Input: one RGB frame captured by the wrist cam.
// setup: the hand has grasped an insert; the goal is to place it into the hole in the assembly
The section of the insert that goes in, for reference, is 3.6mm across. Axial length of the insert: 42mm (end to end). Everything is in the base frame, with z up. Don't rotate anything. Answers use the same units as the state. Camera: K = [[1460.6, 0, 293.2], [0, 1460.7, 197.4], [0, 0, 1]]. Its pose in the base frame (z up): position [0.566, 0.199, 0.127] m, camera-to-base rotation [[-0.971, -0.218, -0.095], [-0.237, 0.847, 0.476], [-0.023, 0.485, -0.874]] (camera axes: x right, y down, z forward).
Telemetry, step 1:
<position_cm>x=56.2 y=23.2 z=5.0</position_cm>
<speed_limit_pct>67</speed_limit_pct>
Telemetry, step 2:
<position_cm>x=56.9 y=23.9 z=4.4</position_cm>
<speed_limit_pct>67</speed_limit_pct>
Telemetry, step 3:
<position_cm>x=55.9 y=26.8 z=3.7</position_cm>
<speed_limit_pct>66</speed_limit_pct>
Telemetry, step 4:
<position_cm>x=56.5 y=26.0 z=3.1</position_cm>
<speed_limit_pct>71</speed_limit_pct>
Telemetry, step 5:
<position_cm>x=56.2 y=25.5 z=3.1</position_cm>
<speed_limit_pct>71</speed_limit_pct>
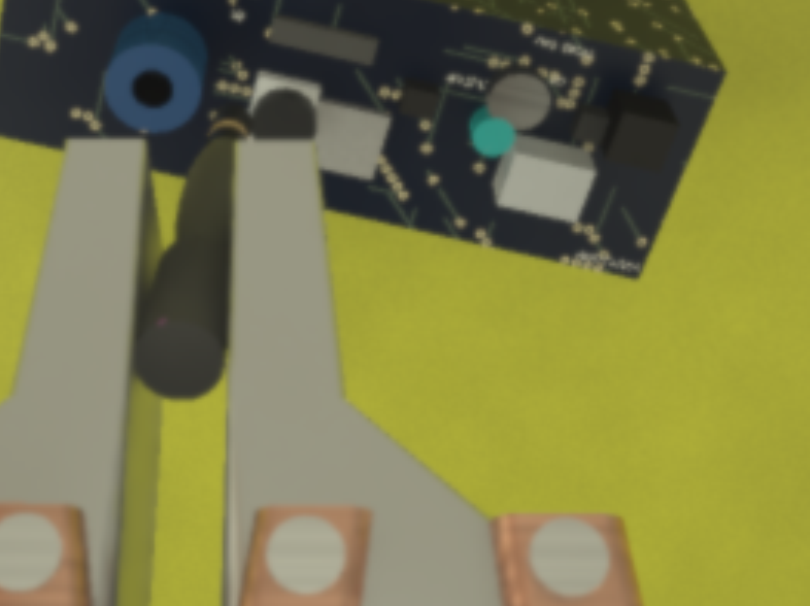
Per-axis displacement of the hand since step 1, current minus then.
x=0.0 y=2.3 z=-1.9
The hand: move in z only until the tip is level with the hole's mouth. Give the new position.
x=56.2 y=25.5 z=2.5
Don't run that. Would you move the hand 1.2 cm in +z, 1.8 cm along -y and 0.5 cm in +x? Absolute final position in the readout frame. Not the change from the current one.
x=56.7 y=23.7 z=4.3
